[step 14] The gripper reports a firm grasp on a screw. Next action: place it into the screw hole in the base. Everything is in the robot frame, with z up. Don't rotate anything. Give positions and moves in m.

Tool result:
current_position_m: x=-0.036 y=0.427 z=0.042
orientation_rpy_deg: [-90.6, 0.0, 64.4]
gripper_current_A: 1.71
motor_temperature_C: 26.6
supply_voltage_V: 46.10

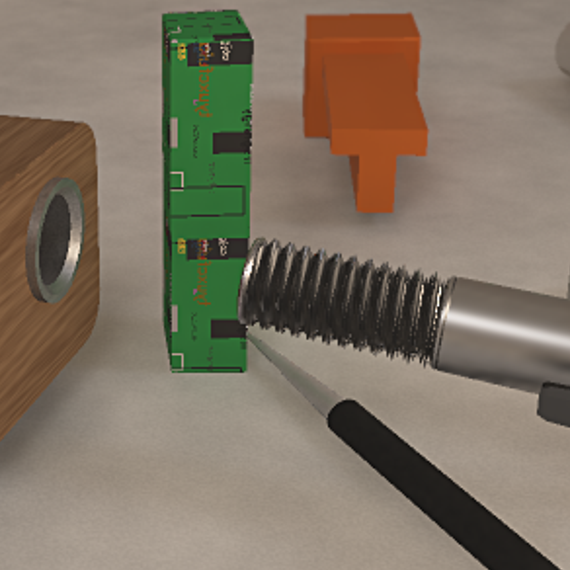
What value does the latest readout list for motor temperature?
26.6 C

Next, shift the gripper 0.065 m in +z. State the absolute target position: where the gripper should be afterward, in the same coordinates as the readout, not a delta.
x=-0.036 y=0.427 z=0.107
